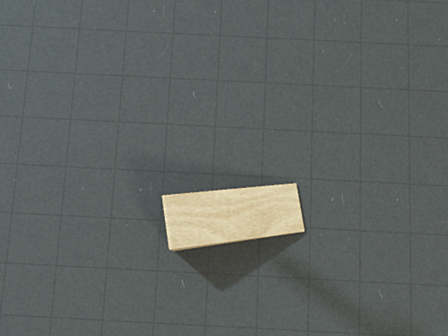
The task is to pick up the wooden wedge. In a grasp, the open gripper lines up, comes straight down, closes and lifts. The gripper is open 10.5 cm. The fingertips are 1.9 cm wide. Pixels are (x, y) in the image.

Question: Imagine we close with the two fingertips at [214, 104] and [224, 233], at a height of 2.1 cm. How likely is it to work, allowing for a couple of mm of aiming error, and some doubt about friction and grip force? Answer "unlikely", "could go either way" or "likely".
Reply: unlikely
